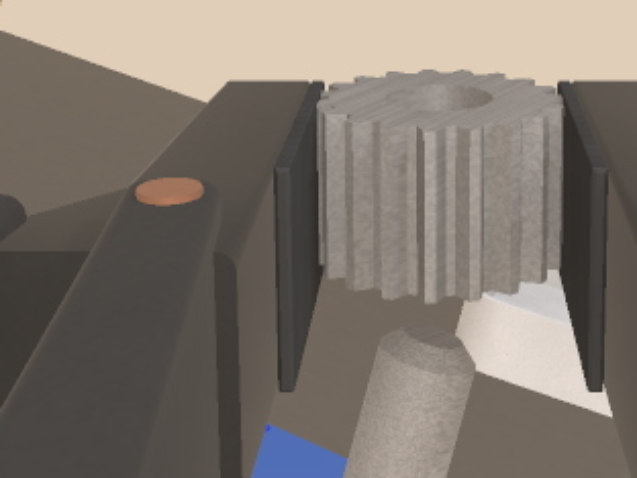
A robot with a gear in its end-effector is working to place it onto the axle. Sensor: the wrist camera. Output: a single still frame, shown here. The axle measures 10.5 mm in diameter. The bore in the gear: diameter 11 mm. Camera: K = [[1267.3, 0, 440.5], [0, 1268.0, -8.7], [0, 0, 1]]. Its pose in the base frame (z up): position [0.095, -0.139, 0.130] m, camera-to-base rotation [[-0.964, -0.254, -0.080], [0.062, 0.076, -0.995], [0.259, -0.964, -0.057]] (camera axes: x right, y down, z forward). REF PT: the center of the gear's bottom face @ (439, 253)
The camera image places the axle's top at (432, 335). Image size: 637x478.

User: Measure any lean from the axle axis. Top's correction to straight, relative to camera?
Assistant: 7° away from the camera.

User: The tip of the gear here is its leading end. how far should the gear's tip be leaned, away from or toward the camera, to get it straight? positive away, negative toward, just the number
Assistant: -7°

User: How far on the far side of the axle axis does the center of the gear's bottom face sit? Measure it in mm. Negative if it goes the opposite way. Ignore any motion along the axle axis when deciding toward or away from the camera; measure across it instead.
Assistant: -1.1

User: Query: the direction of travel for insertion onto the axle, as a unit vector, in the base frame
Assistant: [0.00, 0.00, -1.00]

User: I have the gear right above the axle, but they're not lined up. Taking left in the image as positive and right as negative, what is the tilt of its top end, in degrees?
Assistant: 14°

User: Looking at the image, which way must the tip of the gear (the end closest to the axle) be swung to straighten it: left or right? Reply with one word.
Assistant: left

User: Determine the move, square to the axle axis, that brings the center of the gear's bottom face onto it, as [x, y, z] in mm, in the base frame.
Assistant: [-1.8, -0.8, 0.0]

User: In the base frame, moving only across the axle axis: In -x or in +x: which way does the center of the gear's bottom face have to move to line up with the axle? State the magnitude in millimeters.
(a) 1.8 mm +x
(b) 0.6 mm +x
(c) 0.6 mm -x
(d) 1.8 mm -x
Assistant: d
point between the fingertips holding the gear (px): (441, 169)
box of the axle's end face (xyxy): [403, 323, 462, 348]
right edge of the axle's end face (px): (462, 344)
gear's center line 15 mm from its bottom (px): (439, 113)
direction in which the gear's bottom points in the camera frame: [0.00, 0.99, 0.16]
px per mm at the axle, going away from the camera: 3.0
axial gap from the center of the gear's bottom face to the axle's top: 8.9 mm
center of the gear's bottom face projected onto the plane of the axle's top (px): (416, 334)
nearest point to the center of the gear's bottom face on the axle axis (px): (454, 255)
